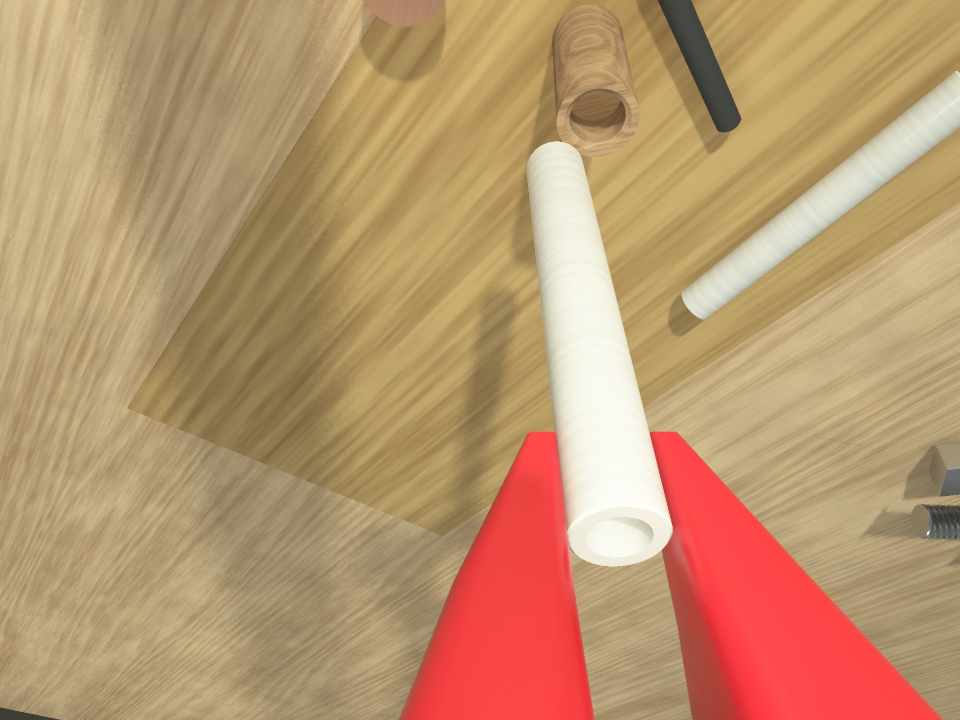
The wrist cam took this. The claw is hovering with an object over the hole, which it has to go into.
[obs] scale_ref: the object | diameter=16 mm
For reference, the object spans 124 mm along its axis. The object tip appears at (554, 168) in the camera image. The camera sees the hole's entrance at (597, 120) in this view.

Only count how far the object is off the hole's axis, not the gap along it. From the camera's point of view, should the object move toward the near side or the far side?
Toward the near side.
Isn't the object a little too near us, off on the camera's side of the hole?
No
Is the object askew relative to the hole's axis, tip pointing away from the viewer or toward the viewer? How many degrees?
6.4° away
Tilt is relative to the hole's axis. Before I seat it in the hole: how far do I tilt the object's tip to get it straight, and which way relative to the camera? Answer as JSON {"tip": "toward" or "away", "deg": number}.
{"tip": "toward", "deg": 6.4}
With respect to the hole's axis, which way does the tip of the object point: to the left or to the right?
Left
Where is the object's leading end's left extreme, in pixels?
(526, 173)
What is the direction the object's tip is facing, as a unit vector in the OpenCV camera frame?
[0.00, -0.65, 0.76]
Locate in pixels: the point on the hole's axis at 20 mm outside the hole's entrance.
(602, 158)
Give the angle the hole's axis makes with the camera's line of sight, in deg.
29.5
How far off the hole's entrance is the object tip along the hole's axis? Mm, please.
14.7 mm
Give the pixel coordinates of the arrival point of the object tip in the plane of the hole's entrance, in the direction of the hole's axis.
(553, 141)
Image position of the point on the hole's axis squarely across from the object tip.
(601, 147)
